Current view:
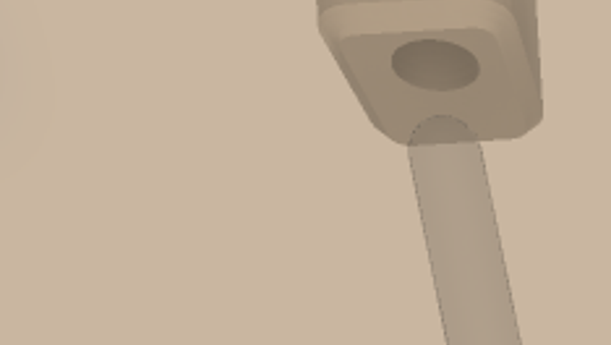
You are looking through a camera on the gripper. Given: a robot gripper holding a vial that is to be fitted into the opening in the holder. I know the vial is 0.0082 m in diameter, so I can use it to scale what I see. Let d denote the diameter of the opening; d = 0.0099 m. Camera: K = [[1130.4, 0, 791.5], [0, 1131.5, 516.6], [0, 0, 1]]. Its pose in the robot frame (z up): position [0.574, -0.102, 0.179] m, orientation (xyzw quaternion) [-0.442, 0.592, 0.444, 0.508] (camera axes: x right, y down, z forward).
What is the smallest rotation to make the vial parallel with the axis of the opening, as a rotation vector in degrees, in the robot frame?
[0, 7, 8]
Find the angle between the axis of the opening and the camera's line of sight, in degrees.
56.0 degrees
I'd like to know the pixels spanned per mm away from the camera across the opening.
5.2
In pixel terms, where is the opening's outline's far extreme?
[437, 90]
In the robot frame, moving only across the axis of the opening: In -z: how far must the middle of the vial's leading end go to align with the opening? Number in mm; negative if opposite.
0.0
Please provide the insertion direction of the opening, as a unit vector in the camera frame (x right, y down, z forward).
[-0.10, -0.97, 0.21]
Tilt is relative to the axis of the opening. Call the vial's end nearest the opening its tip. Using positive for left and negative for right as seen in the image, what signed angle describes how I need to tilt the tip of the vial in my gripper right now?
-8.5°
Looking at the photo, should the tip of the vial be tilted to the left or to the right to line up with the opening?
To the right.
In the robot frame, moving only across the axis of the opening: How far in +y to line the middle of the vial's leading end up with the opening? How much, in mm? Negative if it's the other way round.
0.0
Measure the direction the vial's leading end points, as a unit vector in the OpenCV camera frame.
[-0.21, -0.98, 0.05]
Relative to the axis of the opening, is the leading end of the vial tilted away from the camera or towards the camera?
Towards
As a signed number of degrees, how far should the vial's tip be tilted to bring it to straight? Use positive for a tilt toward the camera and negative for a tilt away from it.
-7.0°
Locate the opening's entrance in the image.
[436, 66]
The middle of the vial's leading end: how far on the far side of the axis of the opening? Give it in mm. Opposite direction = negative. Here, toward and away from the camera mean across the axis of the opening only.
0.0
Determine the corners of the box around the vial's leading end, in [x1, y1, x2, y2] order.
[422, 111, 455, 126]
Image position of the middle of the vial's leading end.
[438, 119]
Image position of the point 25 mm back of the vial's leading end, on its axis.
[481, 328]
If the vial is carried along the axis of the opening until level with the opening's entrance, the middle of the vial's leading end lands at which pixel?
[436, 66]
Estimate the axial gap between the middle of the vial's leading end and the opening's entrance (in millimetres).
6.9 mm
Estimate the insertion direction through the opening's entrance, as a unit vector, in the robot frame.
[1.00, 0.00, 0.01]
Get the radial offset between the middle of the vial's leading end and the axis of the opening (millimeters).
0.0 mm
